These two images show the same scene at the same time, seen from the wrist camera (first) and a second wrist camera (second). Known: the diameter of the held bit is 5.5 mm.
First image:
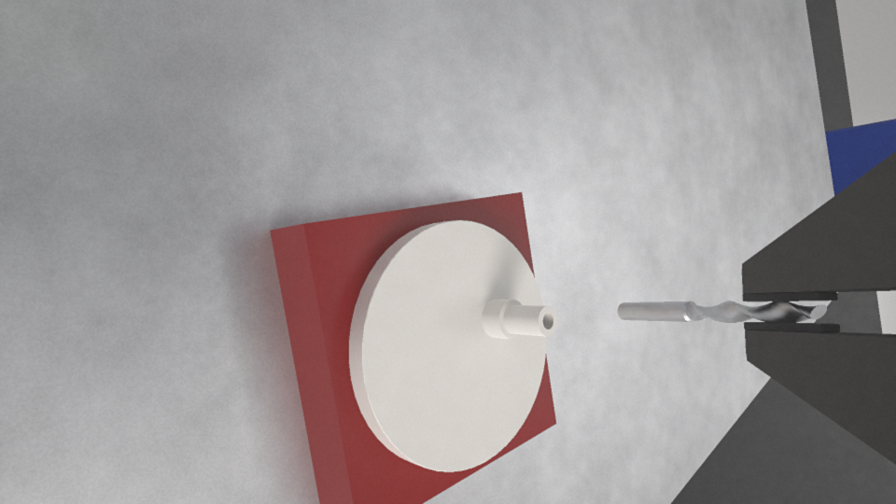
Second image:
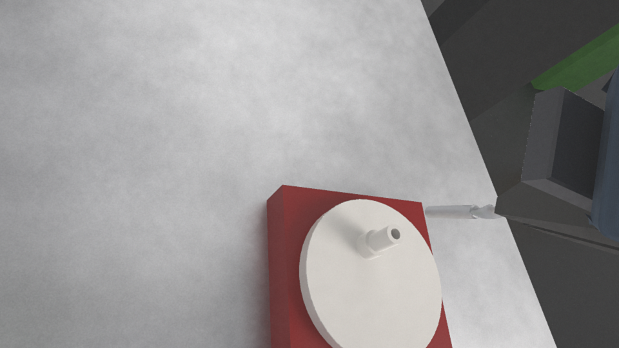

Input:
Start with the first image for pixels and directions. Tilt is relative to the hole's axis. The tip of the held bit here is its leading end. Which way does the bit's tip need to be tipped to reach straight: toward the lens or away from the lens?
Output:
Toward the lens, by 20°.

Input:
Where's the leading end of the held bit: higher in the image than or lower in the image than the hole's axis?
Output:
Higher

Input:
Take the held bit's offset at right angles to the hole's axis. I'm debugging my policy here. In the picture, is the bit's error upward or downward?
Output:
Upward

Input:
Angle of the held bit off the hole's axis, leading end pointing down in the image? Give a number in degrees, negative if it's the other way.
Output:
1

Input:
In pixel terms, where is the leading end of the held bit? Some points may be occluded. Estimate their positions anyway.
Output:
(623, 311)

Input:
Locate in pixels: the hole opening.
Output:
(548, 321)

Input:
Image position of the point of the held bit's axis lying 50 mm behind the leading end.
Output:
(764, 311)

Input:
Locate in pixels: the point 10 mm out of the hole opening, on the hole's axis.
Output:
(571, 322)

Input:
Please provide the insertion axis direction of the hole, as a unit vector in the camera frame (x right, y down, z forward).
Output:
[-0.65, 0.05, 0.75]

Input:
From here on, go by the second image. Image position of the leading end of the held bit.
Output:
(429, 212)

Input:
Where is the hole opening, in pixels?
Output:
(395, 233)

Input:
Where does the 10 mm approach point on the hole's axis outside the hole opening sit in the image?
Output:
(408, 228)

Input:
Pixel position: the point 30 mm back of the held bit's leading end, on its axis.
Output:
(479, 211)

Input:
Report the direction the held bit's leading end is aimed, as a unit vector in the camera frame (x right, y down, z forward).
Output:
[-0.35, 0.10, 0.93]

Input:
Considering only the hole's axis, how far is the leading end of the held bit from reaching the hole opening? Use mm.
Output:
30 mm

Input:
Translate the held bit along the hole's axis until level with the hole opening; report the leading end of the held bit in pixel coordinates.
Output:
(388, 231)

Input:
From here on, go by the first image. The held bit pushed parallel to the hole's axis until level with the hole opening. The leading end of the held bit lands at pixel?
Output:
(548, 308)

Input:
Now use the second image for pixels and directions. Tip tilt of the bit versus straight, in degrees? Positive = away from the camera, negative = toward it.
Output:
+13°

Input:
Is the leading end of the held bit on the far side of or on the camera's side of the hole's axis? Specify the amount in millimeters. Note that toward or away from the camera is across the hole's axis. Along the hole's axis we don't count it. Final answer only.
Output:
Camera's side, 3 mm

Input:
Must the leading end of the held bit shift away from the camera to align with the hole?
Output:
Yes
